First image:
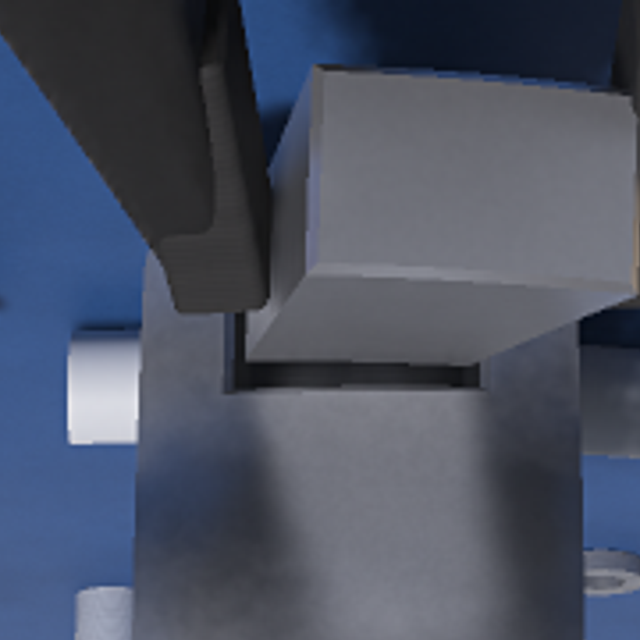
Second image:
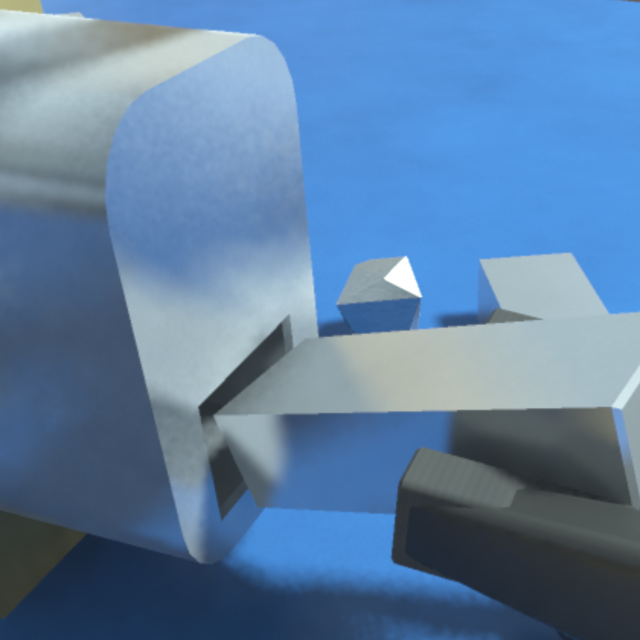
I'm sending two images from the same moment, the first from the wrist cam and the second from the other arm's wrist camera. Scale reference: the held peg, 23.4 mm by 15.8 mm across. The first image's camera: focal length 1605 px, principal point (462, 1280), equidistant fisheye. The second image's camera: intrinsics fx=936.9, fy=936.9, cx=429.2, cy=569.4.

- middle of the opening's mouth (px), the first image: (357, 307)
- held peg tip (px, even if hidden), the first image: (359, 291)
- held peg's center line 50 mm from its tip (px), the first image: (449, 203)
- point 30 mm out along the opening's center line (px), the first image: (357, 169)
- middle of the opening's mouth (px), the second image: (256, 415)
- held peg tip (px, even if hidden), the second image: (278, 421)
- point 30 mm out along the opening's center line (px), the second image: (437, 454)
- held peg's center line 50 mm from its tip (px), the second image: (575, 416)
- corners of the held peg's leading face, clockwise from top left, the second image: (215, 417), (300, 345), (332, 424), (254, 500)
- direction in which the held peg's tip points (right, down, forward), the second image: [-0.83, -0.07, 0.55]
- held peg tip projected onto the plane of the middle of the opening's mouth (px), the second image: (255, 416)
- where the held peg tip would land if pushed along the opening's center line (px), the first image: (359, 307)
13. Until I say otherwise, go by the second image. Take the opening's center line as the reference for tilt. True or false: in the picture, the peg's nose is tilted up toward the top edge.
False
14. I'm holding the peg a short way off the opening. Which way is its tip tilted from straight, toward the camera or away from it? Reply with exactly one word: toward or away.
away
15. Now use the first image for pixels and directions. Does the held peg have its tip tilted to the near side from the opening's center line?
no
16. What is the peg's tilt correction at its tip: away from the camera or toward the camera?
The tip needs 19° toward the camera.
